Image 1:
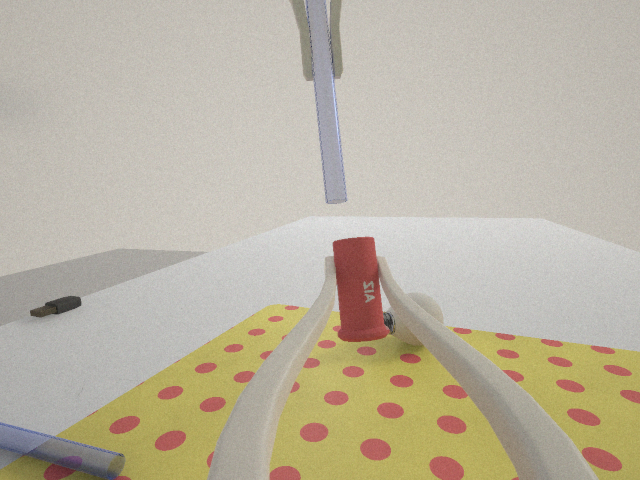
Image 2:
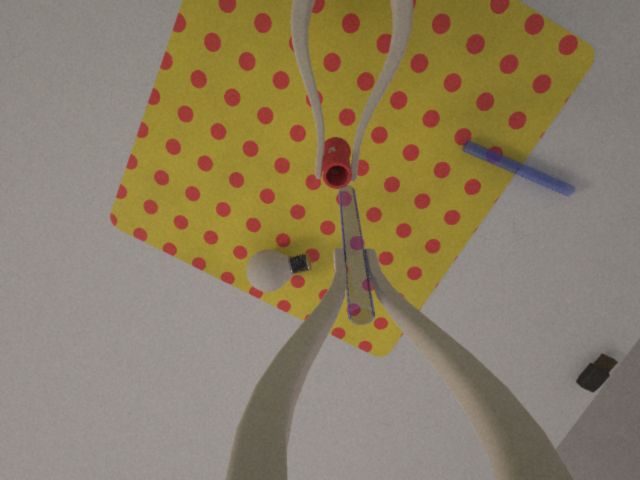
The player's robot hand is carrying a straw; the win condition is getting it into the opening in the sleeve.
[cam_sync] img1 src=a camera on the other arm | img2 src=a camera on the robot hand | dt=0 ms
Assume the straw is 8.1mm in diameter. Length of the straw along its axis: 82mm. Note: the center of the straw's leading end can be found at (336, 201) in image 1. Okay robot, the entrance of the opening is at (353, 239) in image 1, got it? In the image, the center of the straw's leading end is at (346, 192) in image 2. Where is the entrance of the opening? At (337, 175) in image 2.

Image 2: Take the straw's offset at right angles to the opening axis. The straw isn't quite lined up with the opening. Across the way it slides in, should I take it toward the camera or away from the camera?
toward
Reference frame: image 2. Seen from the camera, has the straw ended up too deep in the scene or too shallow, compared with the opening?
Too deep
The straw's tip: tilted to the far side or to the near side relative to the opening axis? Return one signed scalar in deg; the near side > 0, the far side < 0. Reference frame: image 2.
0
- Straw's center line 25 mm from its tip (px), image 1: (329, 136)
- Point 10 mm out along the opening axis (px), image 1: (350, 212)
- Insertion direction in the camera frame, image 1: [0.10, 0.99, -0.11]
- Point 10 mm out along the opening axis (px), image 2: (337, 184)
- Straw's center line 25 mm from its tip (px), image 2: (350, 219)
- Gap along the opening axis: 14.9 mm
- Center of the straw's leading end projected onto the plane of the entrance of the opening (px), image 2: (345, 179)
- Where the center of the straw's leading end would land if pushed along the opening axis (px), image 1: (340, 241)
